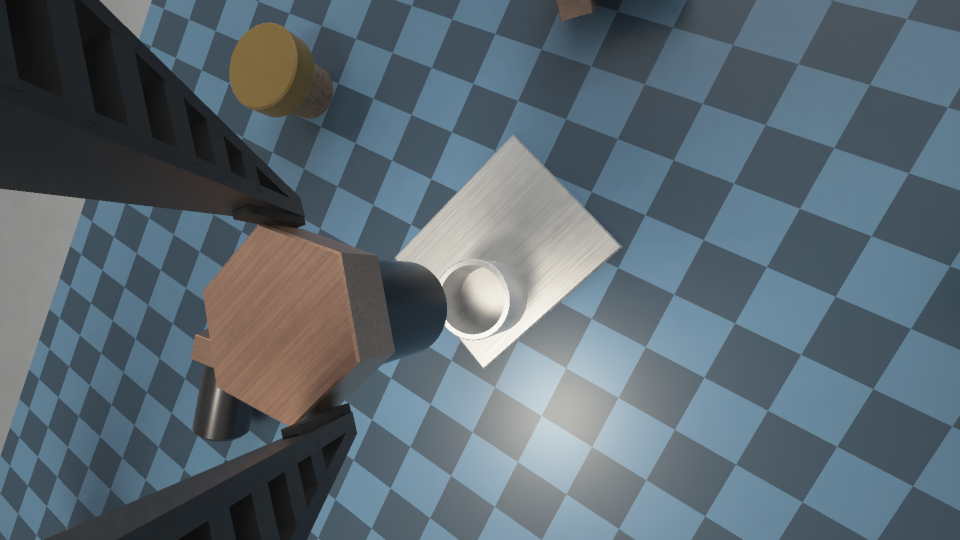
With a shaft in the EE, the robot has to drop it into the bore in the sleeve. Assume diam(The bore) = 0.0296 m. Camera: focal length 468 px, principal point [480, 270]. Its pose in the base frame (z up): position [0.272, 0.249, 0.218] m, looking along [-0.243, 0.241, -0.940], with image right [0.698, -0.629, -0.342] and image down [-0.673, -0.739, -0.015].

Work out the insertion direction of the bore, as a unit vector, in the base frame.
[0.00, 0.00, -1.00]

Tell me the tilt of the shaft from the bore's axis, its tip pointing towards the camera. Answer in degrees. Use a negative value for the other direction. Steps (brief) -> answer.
If it were straight, the shaft would be seen about 29° from end-on
It's seen about 29° from end-on
Its rear end leans 29 - 29 = 0°
So: 0

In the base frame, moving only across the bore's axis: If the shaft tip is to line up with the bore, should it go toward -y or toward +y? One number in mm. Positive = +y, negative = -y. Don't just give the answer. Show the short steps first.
Move toward the bottom of the picture ≈ 0.0 mm, along [-0.57, -0.82, 0.00]
Move further from the camera ≈ -0.2 mm, along [-0.82, 0.57, 0.00]
y: 0.0 × -0.82 + -0.2 × 0.57 = -0.1 mm
So: -0.1

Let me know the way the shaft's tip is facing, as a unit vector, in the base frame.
[0.00, 0.00, -1.00]
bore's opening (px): [471, 299]
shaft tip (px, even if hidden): [407, 307]
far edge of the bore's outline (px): [440, 303]
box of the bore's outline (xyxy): [439, 265, 504, 334]
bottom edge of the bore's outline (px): [475, 334]
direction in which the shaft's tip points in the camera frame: [0.34, 0.02, 0.94]
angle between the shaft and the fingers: 5°
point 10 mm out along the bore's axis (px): [462, 300]
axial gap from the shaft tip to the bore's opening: 55.5 mm
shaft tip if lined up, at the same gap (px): [408, 307]
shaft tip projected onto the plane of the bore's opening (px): [471, 299]
